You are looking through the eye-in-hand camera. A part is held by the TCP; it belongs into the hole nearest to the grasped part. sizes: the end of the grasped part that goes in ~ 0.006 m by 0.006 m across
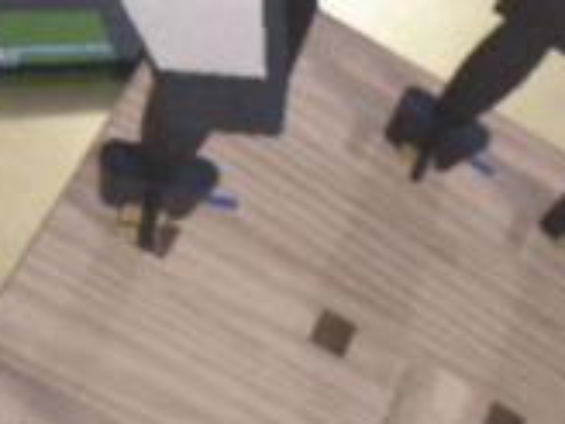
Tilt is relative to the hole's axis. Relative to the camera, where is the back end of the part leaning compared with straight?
Away from the camera

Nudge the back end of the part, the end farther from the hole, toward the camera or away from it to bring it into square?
Toward the camera

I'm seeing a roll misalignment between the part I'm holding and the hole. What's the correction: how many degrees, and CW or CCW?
19° CW

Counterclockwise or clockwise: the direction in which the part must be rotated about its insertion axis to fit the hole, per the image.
clockwise

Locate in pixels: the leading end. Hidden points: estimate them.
(135,225)

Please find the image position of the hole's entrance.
(154,233)

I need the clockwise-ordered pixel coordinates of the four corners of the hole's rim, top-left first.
(146,207), (181,227), (163,260), (126,240)

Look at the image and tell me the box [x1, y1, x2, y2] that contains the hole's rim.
[126, 207, 181, 260]

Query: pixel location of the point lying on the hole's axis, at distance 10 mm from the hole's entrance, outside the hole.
(164,211)

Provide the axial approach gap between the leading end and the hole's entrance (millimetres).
1

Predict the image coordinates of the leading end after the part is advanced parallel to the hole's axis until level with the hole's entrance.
(134,227)

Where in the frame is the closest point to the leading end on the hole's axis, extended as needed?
(155,232)

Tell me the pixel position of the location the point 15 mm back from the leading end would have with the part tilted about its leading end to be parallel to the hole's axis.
(149,189)
